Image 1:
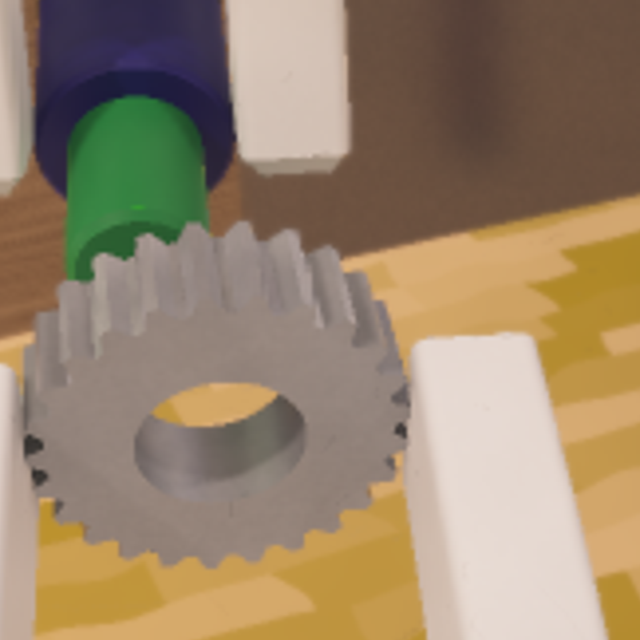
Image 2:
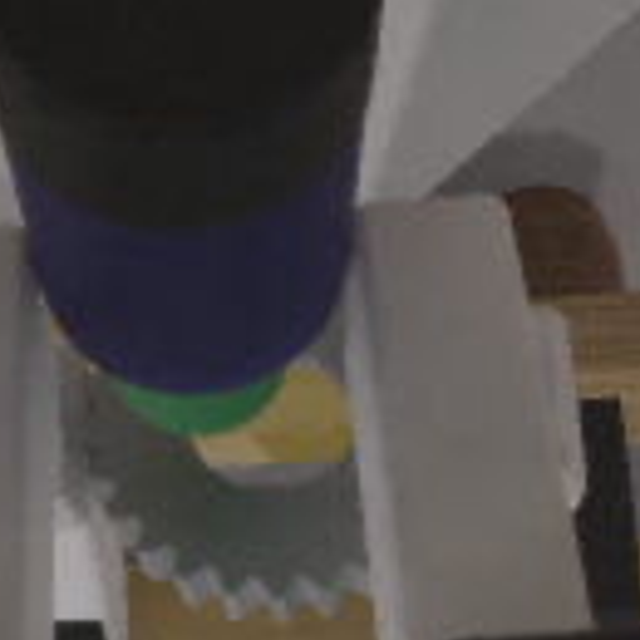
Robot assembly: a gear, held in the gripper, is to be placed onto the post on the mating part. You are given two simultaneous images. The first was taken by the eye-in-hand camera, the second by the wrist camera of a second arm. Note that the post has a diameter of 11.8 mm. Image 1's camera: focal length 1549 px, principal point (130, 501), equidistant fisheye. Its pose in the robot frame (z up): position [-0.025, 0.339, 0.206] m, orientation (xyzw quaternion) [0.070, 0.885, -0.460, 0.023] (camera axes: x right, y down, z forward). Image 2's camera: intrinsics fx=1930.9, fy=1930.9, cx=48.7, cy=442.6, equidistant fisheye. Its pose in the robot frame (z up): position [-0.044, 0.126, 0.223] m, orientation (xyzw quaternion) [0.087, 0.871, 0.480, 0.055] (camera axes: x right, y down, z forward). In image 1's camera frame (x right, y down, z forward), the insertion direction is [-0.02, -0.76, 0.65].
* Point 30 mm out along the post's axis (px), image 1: (149, 569)
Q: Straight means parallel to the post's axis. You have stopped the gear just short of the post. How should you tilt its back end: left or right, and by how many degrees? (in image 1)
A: Left, 3.2°
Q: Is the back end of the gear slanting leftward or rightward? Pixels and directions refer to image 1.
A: It slants rightward.
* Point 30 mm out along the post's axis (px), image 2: (206, 484)
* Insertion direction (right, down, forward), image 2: [-0.09, -0.31, -0.95]
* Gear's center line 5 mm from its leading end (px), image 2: (274, 428)
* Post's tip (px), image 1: (139, 271)
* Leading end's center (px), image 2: (271, 406)
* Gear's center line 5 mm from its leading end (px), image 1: (216, 416)
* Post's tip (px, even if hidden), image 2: (198, 353)
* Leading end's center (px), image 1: (208, 368)
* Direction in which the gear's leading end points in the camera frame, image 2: [-0.15, -0.31, -0.94]
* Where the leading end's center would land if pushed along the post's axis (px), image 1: (201, 266)
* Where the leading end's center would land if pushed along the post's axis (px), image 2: (274, 349)
